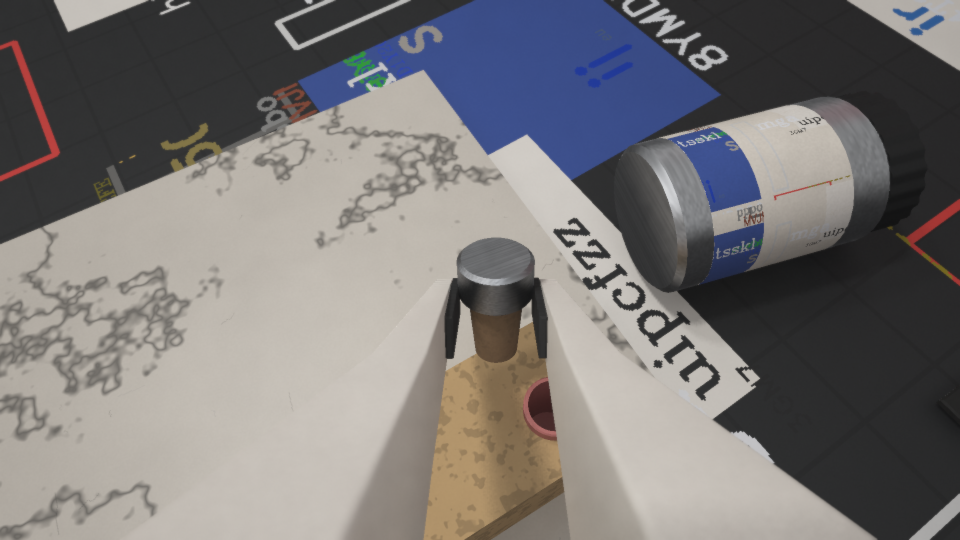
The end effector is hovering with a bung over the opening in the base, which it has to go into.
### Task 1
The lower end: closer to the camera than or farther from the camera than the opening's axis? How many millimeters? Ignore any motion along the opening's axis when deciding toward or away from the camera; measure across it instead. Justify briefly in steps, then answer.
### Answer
Lower end at [496, 347], opening at [554, 405]
Gap along the axis ≈ 8.9 mm
Pushed straight in, it lands at [496, 360]
Its miss has a component of 40.3 px farther from the camera
Scale that way ≈ 3.58 px/mm
Offset = 40.3 / 3.58 = 11.3 mm
Final answer: Farther, 11.3 mm
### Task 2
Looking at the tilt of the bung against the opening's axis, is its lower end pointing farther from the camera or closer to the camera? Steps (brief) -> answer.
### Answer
If it were straight, the bung would be seen about 23° from end-on
It's seen about 45° from end-on
Its tail end leans 45 - 23 = 22° farther from the camera, so its lower end points closer to the camera
Final answer: Closer
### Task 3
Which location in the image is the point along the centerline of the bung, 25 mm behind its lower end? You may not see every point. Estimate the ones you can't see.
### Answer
[495, 271]
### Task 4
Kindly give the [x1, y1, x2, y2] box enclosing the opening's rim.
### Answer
[528, 380, 580, 431]
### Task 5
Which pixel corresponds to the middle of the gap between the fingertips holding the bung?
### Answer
[495, 295]
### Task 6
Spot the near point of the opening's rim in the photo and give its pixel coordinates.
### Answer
[553, 431]
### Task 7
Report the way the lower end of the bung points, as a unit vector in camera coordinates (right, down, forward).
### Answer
[0.02, 0.79, 0.61]
